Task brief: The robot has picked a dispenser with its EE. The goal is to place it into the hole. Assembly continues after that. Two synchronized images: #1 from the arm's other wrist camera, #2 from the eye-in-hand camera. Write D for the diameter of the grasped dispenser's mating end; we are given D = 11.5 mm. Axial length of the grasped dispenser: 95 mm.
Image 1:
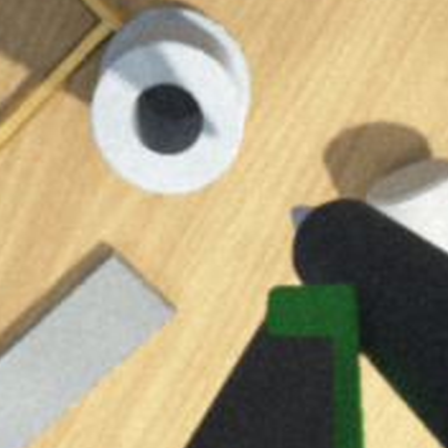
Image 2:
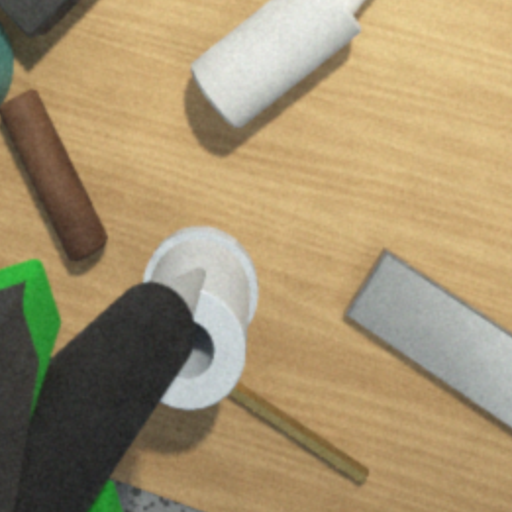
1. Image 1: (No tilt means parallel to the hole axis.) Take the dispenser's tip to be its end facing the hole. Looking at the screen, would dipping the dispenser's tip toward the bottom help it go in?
No

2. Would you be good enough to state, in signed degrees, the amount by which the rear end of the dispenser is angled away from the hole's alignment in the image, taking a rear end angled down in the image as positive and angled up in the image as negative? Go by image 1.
-7°

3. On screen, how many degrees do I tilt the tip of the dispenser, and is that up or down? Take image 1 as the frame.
7°, up

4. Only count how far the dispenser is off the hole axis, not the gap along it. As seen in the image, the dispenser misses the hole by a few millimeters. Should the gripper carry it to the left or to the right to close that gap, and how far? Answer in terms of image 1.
To the left, 21 mm

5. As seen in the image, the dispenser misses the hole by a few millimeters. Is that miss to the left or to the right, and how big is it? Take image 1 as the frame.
To the right, 21 mm

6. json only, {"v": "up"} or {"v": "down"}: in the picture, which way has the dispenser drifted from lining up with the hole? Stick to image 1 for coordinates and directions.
{"v": "down"}

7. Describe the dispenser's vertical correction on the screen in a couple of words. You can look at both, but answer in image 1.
Move it up

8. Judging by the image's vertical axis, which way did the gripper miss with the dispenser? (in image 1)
Down

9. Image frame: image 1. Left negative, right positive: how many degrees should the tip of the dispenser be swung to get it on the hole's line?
7°

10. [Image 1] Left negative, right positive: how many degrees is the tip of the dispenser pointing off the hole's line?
-7°
